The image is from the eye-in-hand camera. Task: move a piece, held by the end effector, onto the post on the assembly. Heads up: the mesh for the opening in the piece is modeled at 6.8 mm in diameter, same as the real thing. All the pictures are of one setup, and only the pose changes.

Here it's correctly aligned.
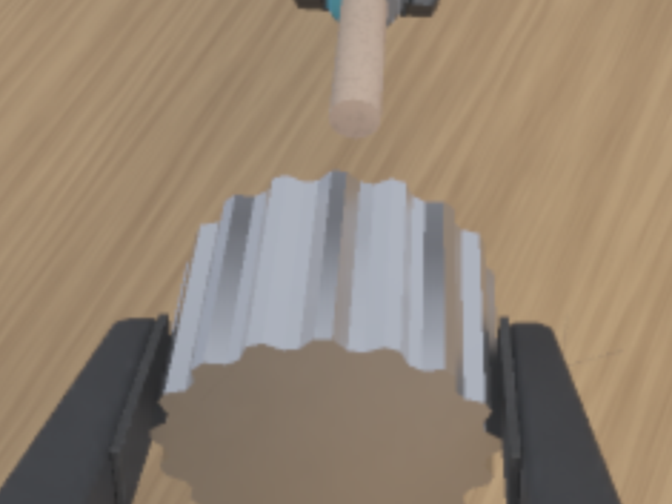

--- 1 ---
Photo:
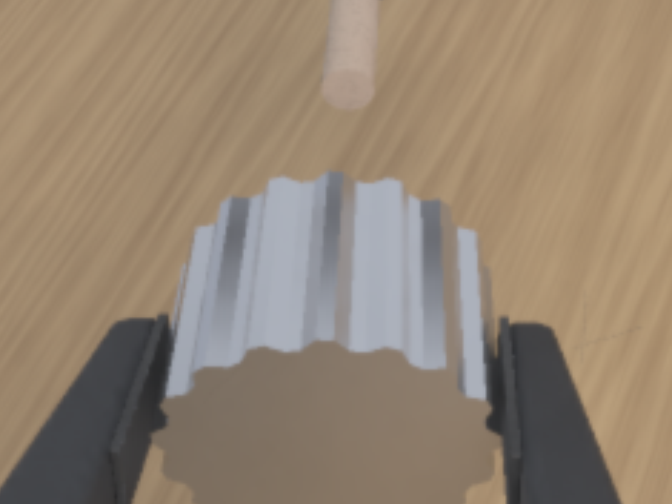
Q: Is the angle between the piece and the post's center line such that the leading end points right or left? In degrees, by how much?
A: left, 1.0°
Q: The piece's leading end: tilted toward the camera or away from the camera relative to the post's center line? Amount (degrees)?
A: toward, 0.1°
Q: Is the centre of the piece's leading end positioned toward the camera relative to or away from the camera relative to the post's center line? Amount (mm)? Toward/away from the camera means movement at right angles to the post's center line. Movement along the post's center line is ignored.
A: away, 4.7 mm
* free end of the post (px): x=347, y=89
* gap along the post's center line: 25.8 mm

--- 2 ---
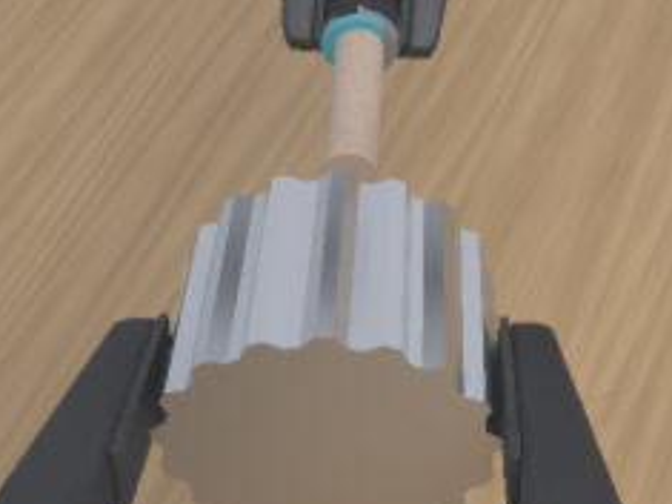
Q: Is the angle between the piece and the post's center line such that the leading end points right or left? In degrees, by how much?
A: left, 0.1°
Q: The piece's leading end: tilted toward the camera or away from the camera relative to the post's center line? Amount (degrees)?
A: away, 0.4°
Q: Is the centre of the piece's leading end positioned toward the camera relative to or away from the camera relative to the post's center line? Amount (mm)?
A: 0.0 mm
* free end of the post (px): x=349, y=174
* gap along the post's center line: 16.2 mm

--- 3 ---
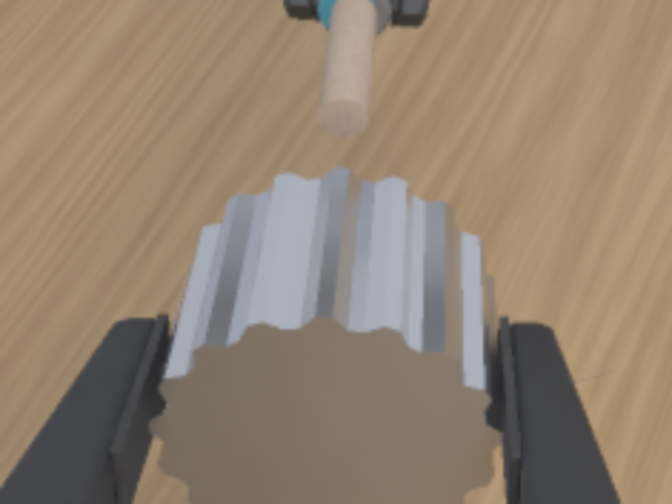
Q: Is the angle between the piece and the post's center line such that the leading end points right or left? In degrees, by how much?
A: right, 0.5°
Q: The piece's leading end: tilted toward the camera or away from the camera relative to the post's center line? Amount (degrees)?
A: away, 3.0°
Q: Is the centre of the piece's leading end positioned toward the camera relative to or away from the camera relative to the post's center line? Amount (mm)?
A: toward, 0.4 mm
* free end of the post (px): x=342, y=119
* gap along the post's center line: 28.6 mm

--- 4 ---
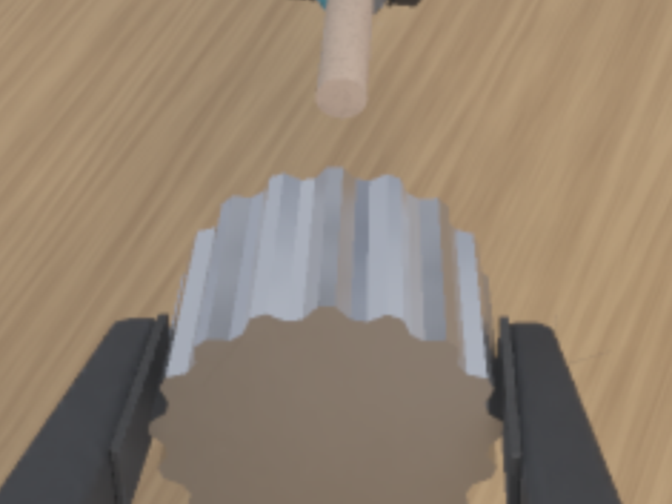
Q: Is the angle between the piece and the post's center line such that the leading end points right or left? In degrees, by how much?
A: left, 1.0°
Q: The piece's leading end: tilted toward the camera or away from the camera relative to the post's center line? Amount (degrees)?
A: away, 6.6°
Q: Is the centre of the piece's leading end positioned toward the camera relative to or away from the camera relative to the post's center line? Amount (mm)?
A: away, 2.9 mm
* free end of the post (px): x=341, y=98
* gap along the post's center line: 28.9 mm

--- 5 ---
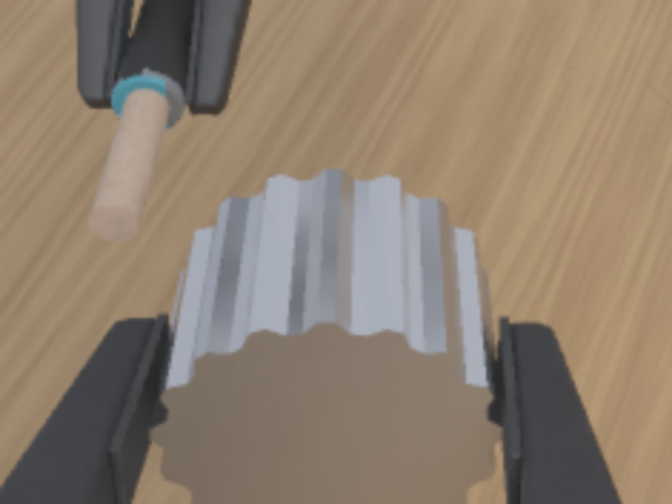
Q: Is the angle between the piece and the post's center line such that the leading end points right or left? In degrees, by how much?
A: left, 0.7°
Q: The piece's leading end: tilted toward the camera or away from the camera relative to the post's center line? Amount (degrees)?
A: away, 2.4°
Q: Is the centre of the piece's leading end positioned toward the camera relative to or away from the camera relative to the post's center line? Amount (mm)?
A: toward, 19.2 mm
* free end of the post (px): x=113, y=223
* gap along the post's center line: 22.3 mm

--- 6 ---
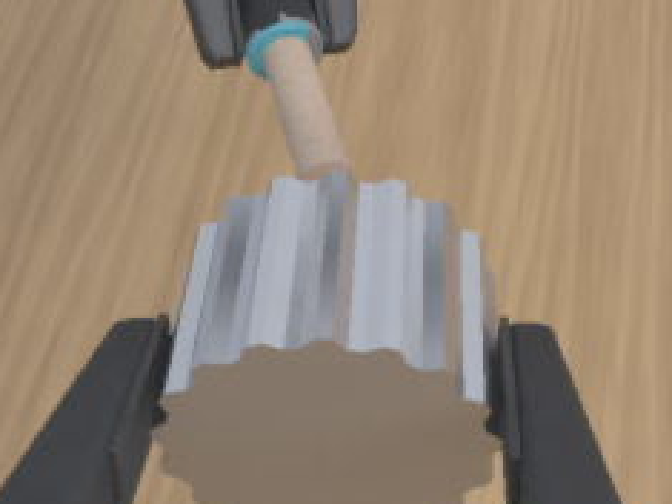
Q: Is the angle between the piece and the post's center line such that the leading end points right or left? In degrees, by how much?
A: right, 16.7°
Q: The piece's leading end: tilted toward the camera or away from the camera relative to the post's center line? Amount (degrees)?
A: away, 5.0°
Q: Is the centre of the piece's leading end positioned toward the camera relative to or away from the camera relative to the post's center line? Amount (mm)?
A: toward, 3.1 mm
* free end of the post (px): x=326, y=180
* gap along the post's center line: 17.1 mm

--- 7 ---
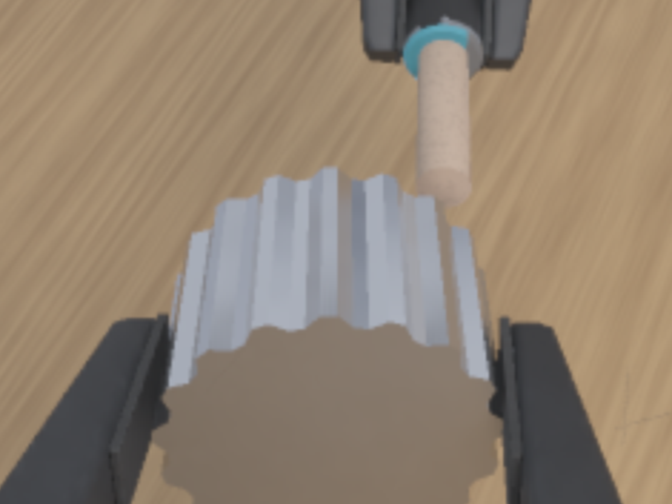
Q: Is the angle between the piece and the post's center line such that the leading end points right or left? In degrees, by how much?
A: left, 3.8°
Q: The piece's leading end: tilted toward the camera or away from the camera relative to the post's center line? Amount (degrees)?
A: away, 5.3°
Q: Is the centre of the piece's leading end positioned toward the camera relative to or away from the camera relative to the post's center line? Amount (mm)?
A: away, 2.7 mm
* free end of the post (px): x=443, y=188
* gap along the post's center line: 13.1 mm
